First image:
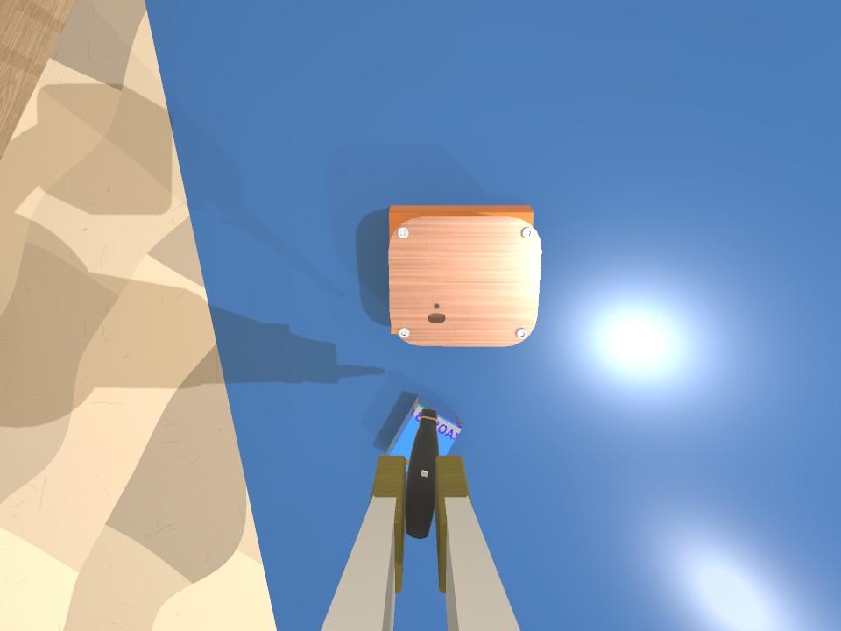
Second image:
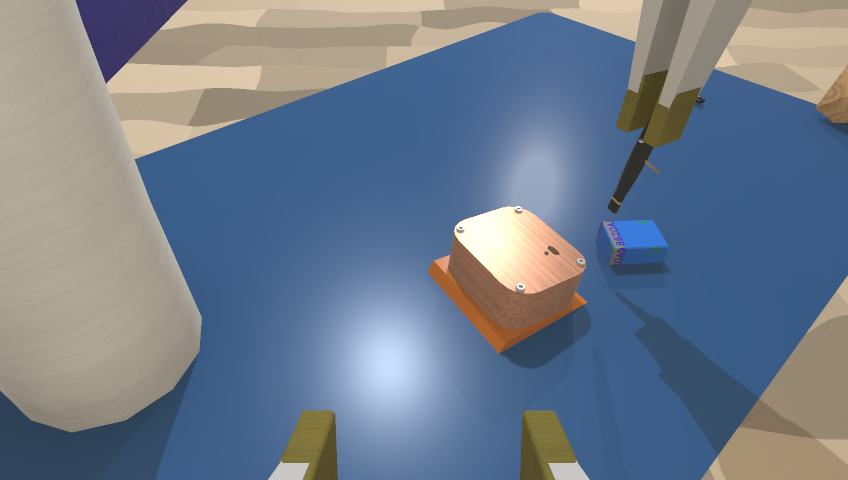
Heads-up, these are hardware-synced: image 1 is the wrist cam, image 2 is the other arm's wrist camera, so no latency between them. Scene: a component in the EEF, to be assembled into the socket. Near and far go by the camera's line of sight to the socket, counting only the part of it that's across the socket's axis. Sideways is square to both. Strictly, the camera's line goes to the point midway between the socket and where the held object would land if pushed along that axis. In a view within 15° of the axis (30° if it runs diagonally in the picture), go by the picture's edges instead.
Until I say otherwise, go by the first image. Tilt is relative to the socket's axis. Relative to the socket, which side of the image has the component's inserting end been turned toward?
Right
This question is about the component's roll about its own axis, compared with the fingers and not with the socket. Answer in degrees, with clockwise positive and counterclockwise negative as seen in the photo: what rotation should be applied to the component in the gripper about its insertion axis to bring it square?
-10.8°
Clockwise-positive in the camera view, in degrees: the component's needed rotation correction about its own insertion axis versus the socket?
-10.9°
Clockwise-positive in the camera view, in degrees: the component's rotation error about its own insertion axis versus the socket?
10.9°
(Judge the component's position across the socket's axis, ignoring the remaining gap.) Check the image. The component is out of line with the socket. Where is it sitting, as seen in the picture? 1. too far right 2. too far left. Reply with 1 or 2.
2
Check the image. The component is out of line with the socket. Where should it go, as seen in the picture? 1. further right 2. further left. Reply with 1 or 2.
1
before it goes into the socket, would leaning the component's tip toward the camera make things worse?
yes
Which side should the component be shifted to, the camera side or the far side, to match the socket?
The camera side, 31 mm.
